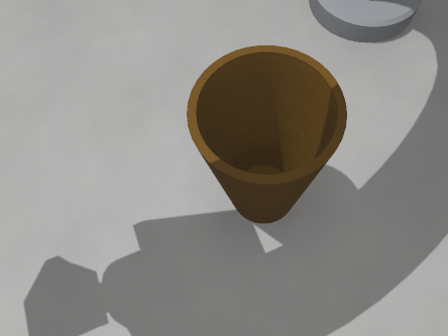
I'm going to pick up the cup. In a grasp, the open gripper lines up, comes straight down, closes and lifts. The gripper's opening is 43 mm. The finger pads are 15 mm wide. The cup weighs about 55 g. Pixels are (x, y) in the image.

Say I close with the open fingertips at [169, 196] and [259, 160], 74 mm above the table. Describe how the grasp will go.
It's held firmly, and lifts cleanly.
